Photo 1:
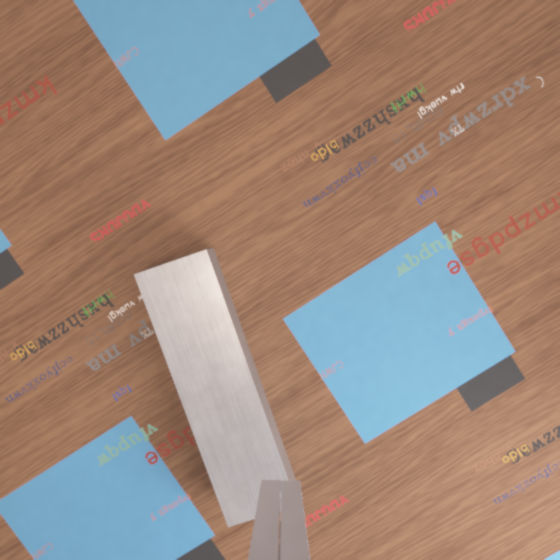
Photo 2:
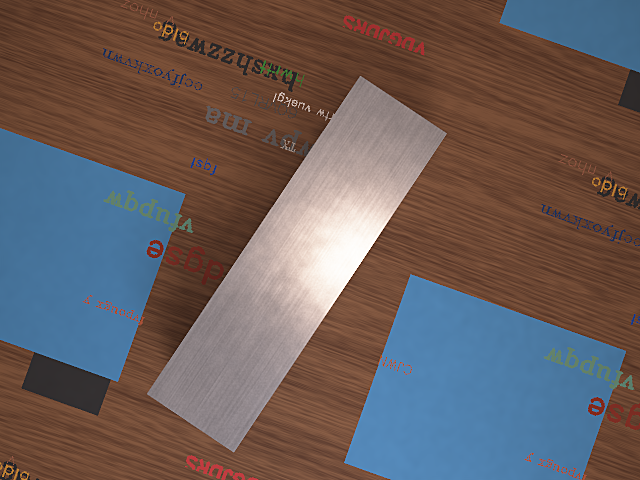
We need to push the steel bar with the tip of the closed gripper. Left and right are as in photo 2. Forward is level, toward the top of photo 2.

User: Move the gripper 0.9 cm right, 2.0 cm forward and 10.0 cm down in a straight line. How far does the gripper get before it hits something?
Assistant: All the way
